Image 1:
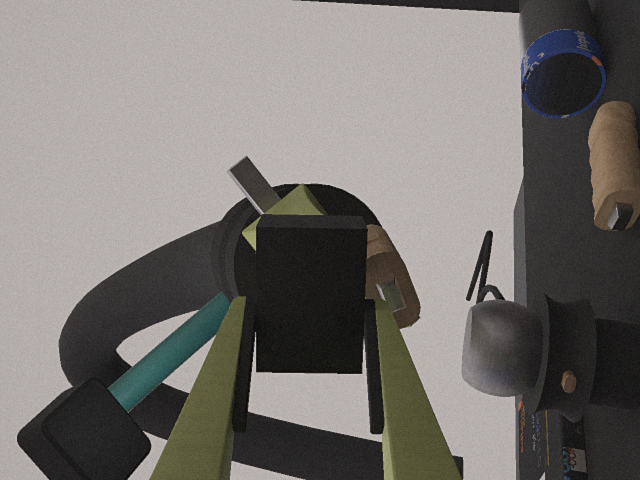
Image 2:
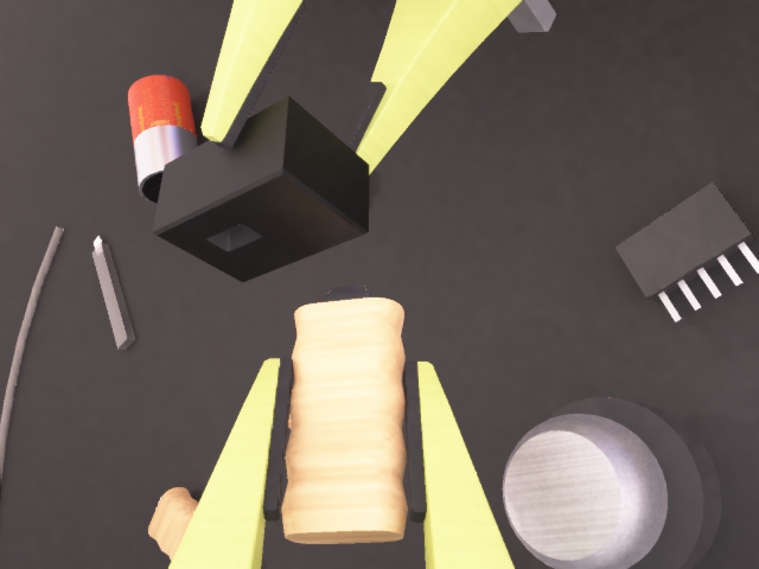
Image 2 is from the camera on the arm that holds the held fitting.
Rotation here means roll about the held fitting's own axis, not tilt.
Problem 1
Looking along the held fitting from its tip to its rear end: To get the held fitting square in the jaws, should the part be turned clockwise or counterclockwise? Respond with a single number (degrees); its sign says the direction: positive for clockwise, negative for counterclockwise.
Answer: -15.3

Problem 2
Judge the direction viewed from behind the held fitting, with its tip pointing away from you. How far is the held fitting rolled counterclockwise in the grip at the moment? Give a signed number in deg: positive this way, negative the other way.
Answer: 15.3

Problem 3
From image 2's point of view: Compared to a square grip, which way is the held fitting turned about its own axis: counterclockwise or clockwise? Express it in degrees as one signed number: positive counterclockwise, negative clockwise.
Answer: 15.3
